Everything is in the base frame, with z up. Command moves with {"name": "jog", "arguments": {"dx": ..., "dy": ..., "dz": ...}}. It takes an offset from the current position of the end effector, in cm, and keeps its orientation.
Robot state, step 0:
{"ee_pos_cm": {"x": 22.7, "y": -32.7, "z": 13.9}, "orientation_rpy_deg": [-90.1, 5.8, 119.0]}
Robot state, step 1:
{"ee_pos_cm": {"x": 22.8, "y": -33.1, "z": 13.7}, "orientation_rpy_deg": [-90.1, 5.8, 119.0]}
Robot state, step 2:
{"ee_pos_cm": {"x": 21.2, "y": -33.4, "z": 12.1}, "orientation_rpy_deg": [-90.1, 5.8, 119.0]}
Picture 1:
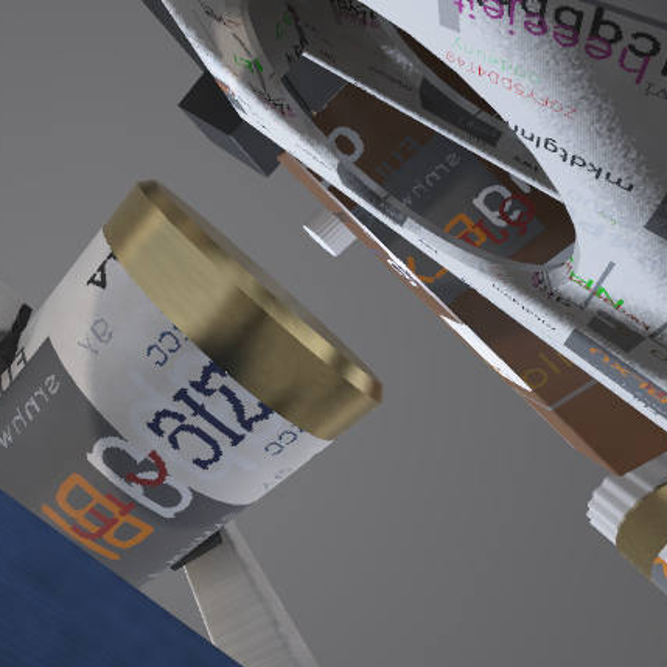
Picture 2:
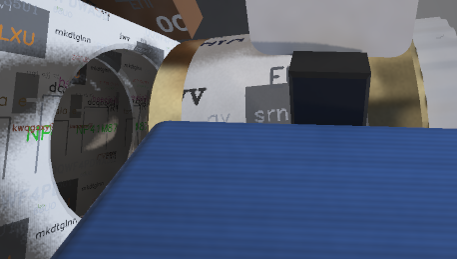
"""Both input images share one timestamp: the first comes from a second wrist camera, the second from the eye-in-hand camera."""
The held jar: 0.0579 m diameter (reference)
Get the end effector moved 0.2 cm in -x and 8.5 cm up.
{"name": "jog", "arguments": {"dx": -0.2, "dy": 0.0, "dz": 8.5}}
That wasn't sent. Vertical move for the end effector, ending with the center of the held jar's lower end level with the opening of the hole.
{"name": "jog", "arguments": {"dx": 0.0, "dy": 0.0, "dz": -2.6}}
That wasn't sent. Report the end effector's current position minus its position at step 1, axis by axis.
{"x": -1.6, "y": -0.3, "z": -1.6}
